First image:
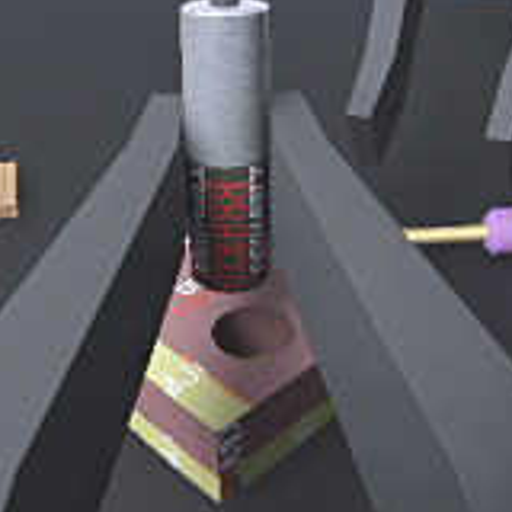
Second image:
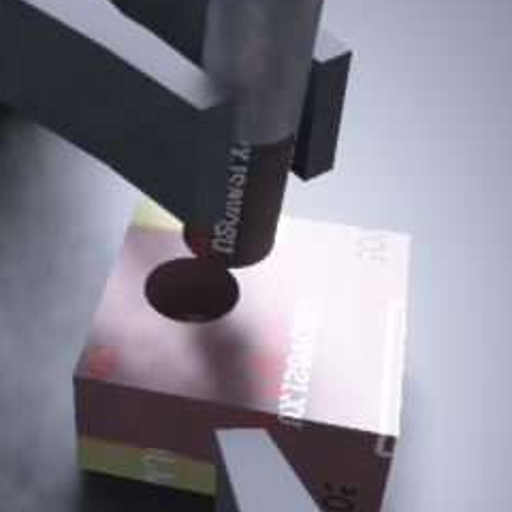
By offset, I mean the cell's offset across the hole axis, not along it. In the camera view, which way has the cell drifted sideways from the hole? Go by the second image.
To the right
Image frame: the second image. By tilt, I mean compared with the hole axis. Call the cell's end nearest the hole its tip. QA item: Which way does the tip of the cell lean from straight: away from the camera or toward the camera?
The tip leans 4.4° away from the camera.
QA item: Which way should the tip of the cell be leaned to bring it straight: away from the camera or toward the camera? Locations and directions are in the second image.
The tip should be leaned 4.4° toward the camera.
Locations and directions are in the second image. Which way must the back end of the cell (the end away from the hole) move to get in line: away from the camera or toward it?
Away from the camera
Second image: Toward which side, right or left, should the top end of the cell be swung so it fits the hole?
left
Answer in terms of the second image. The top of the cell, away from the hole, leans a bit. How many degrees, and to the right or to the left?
3.5° to the right
